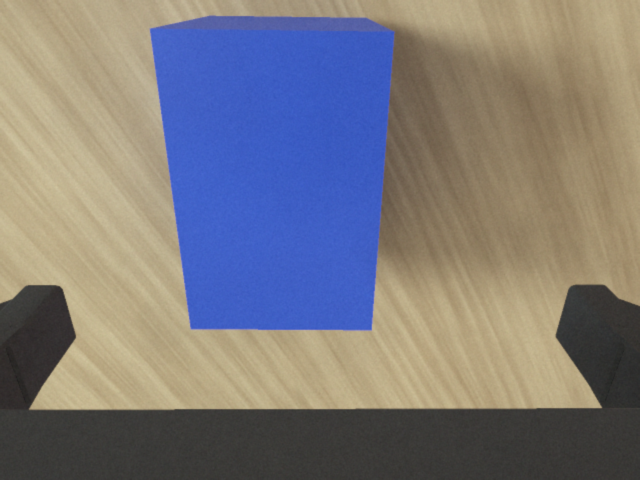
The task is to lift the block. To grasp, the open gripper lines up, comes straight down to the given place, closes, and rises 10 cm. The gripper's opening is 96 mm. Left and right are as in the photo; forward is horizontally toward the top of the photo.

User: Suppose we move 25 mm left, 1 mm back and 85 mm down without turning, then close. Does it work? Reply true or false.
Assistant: true
